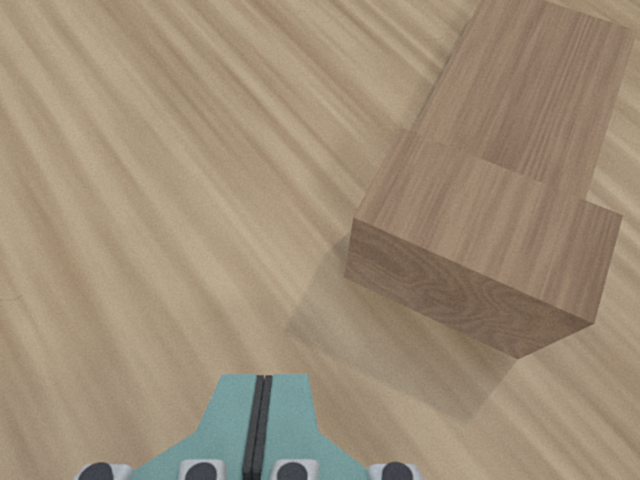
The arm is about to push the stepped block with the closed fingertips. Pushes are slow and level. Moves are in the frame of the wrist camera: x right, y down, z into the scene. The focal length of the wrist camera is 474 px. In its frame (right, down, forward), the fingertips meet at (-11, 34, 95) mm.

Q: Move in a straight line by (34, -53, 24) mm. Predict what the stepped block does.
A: It slides, and turns clockwise by about 10° (seen from above).

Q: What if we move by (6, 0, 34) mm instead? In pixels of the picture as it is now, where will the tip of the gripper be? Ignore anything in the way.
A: (302, 365)

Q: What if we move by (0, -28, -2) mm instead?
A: (265, 270)

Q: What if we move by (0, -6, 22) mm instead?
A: (276, 356)
